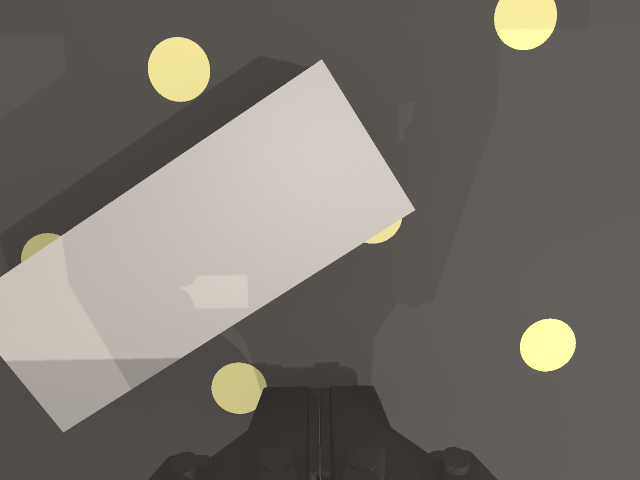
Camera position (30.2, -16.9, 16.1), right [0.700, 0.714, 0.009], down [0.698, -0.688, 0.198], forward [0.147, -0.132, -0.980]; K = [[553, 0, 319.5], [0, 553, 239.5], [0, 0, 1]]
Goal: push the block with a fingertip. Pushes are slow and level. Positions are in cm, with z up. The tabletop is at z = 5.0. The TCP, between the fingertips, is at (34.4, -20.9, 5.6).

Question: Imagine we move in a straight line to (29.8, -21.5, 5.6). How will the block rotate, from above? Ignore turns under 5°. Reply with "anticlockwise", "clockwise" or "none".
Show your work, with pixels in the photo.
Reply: The push goes from (319, 416) to (134, 278).
In the photo, it goes mostly left.
The center of mass is at (194, 247). Projected to the push's height, it's at (197, 244).
The push's line passes below the center of mass.
Pushing left, below the center of mass, turns it clockwise.
Answer: clockwise

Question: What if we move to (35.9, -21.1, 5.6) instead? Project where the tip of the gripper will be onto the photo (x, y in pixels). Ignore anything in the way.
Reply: (362, 466)
